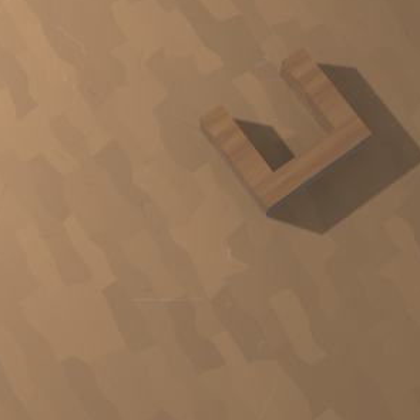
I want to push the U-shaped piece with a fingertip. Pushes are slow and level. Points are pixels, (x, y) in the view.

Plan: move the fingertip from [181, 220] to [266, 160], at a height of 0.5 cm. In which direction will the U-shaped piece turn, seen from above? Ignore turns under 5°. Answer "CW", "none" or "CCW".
none
